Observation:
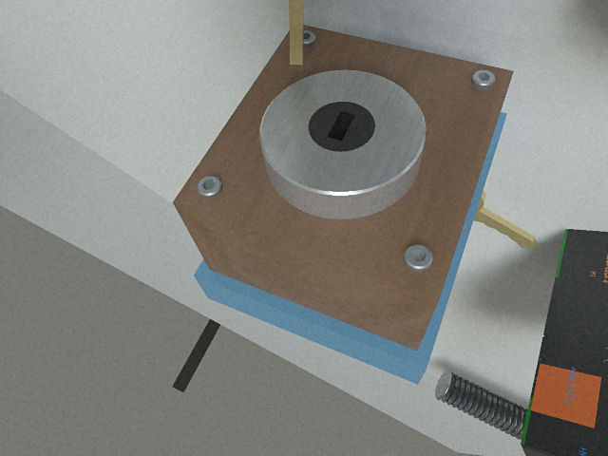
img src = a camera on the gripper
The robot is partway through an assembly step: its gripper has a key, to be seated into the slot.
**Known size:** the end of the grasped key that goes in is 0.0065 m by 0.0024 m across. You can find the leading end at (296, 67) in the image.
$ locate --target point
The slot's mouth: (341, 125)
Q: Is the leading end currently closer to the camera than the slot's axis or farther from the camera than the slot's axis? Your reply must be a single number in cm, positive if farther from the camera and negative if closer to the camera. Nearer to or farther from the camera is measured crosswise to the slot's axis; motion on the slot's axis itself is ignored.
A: +1.54

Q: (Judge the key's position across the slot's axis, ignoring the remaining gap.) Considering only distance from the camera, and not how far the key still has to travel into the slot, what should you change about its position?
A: Move it closer to the camera

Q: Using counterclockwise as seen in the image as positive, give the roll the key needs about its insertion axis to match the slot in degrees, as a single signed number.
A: -22

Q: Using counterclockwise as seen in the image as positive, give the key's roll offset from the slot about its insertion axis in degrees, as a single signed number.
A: 22

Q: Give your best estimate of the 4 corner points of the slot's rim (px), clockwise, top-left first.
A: (341, 110), (355, 114), (341, 141), (327, 137)

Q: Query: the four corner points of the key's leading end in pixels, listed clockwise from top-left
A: (290, 64), (302, 64), (302, 70), (290, 70)

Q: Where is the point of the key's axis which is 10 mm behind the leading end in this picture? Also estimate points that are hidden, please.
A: (296, 21)

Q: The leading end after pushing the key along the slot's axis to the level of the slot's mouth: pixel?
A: (297, 72)

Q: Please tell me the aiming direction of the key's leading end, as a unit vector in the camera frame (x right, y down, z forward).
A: [-0.01, 0.56, 0.83]

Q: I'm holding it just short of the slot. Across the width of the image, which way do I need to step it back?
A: To the right.

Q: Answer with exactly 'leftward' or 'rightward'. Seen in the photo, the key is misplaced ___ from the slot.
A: leftward

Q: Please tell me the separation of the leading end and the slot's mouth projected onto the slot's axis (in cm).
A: 0.13

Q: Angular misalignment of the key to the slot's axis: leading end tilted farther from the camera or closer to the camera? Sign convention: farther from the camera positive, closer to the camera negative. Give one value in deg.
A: -3

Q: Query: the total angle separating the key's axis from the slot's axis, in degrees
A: 6
